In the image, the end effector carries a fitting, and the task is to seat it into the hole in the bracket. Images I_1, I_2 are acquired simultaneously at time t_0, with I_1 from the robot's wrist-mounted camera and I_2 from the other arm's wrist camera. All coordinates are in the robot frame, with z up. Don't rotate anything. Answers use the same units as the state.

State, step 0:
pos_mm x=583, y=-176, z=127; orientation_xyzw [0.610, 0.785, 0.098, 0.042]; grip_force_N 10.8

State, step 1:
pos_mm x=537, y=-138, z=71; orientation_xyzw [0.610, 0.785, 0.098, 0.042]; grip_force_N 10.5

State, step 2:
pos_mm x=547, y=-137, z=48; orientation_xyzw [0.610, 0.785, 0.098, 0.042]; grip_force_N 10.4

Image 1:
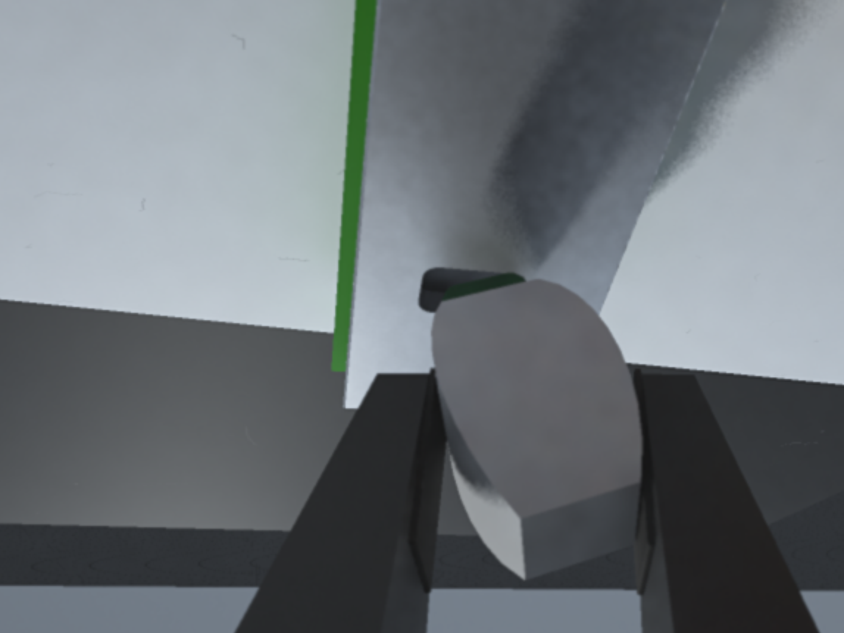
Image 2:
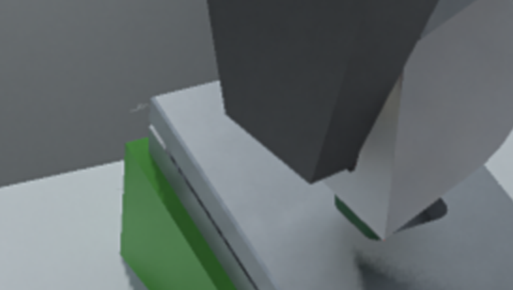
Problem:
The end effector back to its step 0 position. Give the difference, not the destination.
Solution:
x=36, y=-39, z=79
